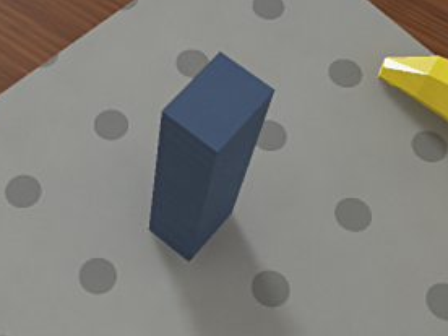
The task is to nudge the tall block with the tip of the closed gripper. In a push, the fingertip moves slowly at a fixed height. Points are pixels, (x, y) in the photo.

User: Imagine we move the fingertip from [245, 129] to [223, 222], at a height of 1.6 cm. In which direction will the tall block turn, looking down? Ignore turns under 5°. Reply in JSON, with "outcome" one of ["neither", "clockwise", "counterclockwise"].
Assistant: {"outcome": "clockwise"}
